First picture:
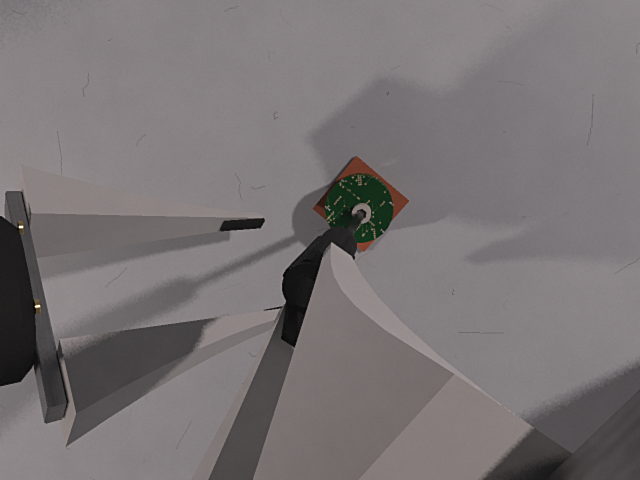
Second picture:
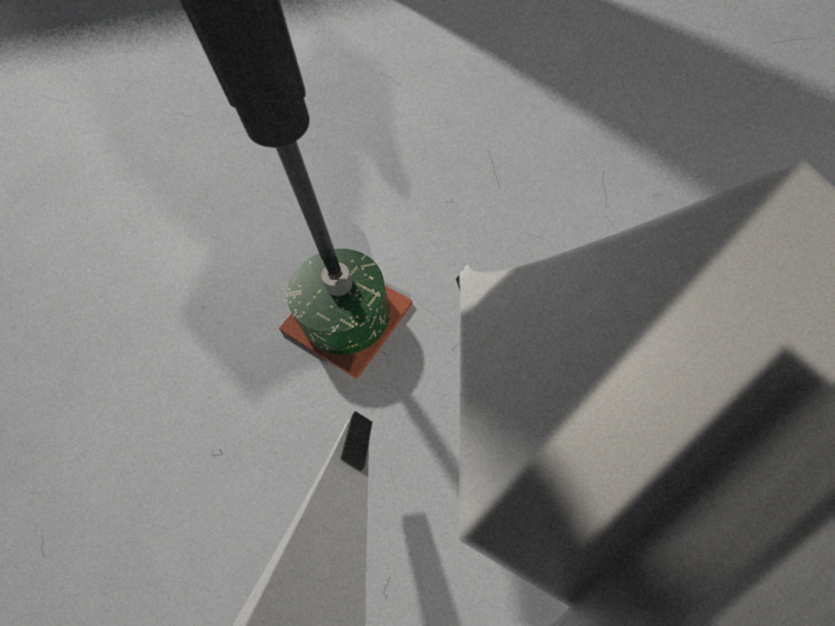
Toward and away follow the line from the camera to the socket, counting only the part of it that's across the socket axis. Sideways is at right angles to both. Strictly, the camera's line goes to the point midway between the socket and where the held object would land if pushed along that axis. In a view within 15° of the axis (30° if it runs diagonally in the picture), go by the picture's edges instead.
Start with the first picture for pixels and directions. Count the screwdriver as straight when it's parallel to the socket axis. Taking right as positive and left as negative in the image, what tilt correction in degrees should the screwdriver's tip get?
-5°

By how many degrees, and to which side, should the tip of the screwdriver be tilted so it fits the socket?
5° to the left

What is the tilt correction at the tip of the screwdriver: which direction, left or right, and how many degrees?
Left, 5°

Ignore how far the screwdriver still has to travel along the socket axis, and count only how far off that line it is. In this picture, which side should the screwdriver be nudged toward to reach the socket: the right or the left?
It should be nudged toward the right.

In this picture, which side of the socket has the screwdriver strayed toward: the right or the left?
It has strayed toward the left.
